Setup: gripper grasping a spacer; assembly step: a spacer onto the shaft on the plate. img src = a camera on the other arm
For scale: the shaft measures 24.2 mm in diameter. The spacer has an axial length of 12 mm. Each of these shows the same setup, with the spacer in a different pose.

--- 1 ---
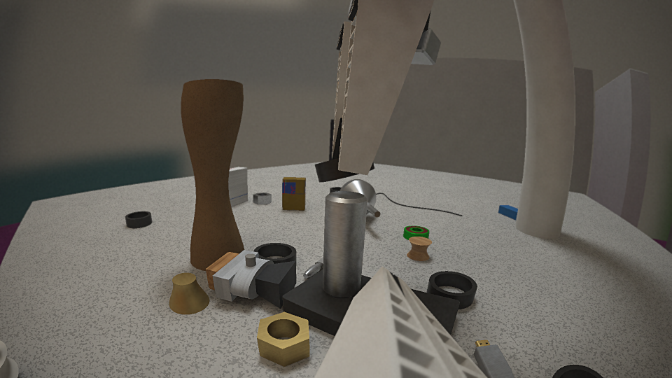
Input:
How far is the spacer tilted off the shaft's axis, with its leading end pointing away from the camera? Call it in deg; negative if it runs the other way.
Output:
-4
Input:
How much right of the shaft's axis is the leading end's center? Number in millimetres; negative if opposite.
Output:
0
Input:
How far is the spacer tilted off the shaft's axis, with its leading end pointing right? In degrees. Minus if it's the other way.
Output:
17
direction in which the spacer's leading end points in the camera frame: [0.24, 0.96, 0.11]

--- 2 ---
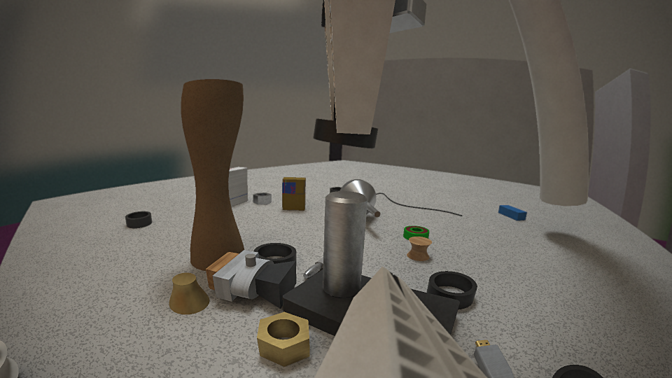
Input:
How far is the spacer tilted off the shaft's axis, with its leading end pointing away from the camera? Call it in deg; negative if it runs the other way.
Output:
2
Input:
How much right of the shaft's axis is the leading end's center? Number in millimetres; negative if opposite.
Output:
-3
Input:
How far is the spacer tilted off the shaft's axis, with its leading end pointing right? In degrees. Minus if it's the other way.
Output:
-6
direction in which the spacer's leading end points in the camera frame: [-0.16, 0.96, 0.23]
